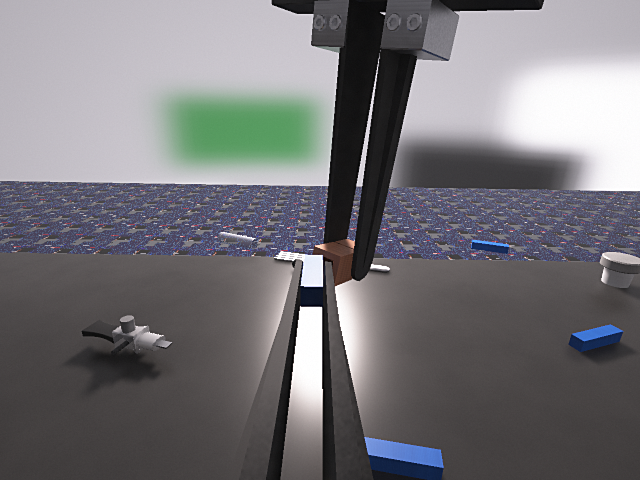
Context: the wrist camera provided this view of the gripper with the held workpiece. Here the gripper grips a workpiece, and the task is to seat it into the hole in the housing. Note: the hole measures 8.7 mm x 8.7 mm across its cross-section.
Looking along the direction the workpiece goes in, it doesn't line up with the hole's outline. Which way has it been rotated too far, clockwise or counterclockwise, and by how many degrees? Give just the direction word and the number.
counterclockwise 10
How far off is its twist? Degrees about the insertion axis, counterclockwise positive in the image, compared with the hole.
+10
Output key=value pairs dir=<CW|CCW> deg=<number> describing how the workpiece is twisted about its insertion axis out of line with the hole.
dir=CCW deg=10
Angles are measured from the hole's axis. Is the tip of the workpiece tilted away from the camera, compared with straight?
Yes
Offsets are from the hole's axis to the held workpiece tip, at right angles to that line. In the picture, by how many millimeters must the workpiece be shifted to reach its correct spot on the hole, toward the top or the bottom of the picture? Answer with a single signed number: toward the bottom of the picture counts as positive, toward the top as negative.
+2.8 mm
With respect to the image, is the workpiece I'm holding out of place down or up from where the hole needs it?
up
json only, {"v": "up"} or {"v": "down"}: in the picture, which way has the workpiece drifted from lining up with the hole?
{"v": "up"}
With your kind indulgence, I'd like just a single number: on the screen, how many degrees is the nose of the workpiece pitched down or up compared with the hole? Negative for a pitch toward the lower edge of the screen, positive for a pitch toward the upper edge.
+19°
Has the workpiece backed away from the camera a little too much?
Yes
